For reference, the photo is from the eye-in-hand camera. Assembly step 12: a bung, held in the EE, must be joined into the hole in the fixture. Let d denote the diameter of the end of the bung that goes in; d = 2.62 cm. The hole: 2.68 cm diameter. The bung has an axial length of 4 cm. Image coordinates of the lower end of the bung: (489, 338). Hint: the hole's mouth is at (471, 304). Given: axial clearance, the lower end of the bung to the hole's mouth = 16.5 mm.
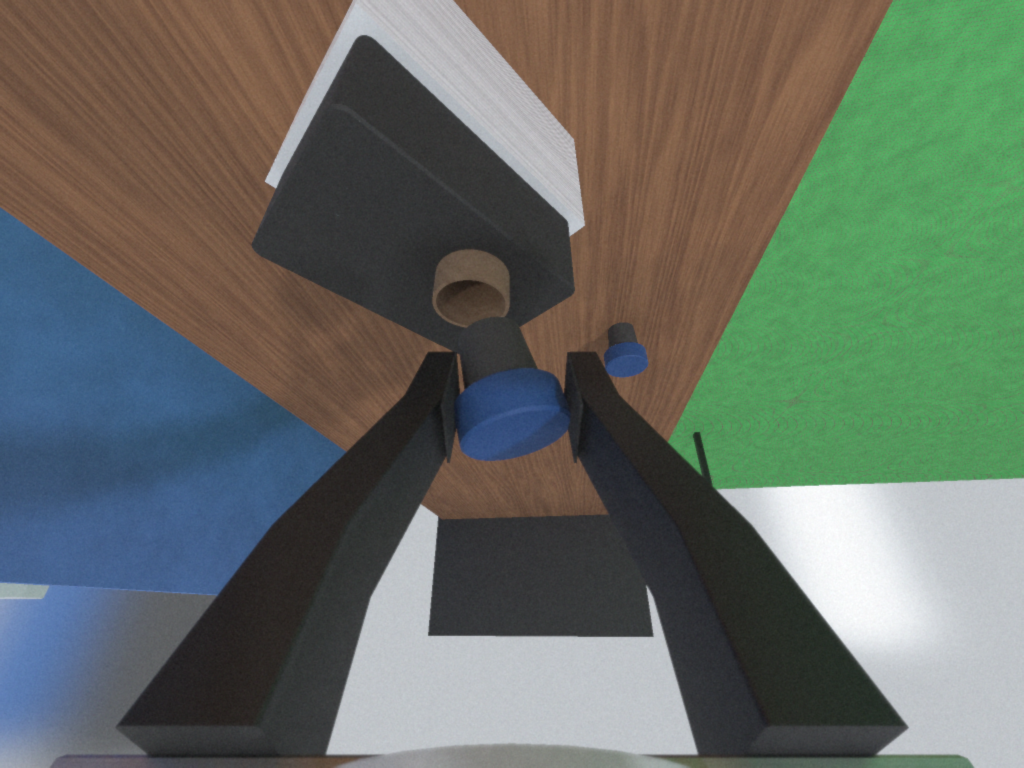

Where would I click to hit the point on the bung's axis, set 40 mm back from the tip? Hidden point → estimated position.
(517, 436)
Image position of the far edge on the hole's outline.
(470, 325)
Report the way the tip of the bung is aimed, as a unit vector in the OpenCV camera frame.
[-0.25, -0.83, 0.49]
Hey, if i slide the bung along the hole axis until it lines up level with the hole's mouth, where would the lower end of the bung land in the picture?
(490, 303)
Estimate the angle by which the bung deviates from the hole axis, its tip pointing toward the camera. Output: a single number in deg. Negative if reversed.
-3
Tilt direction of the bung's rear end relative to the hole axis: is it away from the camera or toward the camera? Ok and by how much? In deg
toward, 3°
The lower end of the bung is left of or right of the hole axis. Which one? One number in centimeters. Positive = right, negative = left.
0.75
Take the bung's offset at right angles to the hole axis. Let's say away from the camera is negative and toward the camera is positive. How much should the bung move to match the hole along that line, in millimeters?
-1.5 mm
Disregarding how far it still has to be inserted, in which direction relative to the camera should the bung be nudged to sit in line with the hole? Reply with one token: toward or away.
away
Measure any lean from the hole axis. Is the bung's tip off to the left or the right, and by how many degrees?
The left, 14°
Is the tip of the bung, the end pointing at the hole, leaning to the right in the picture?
No
